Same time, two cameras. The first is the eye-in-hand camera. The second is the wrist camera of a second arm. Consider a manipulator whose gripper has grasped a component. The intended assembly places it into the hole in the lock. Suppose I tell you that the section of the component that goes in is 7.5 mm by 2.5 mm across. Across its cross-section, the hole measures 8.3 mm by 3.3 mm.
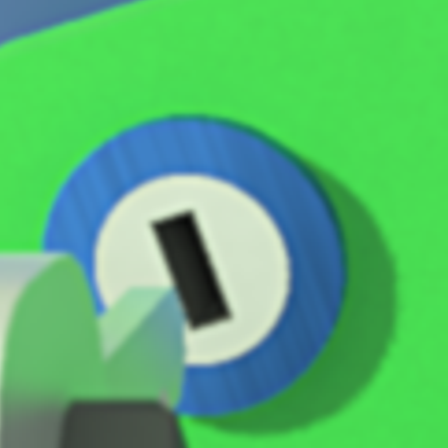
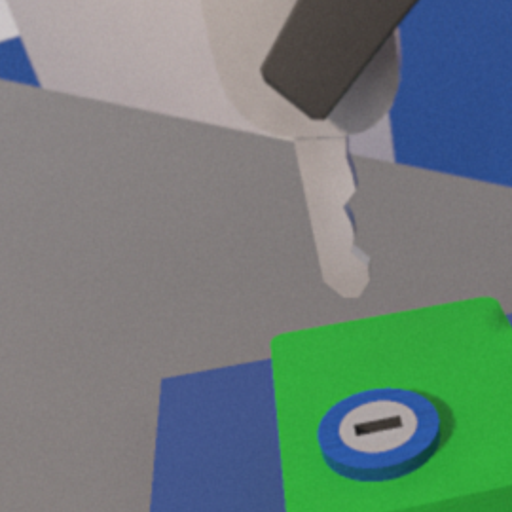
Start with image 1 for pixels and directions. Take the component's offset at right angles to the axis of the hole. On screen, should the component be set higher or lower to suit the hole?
lower
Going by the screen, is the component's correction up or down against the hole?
The correction is down on the screen.
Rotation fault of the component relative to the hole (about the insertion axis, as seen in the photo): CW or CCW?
CW
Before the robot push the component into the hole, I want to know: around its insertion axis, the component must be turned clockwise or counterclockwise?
Counterclockwise
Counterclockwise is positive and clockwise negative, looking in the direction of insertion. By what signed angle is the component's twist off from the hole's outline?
-17°
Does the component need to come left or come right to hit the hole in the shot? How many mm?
Left, 3 mm
